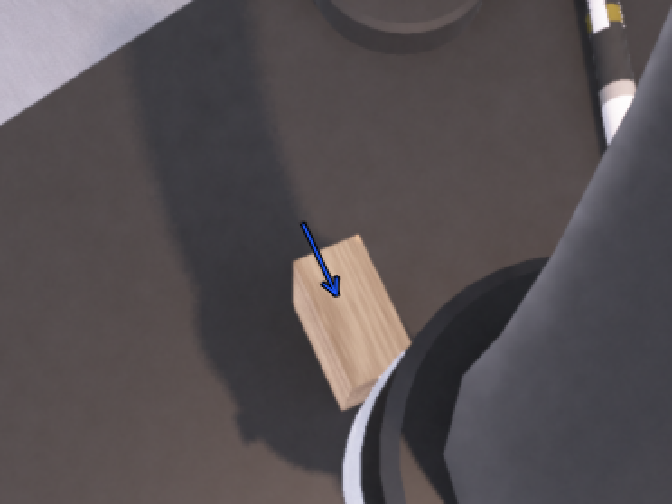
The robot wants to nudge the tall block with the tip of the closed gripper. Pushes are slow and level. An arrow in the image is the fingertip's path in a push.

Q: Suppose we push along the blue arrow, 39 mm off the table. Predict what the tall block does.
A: It slides along with almost no turn.
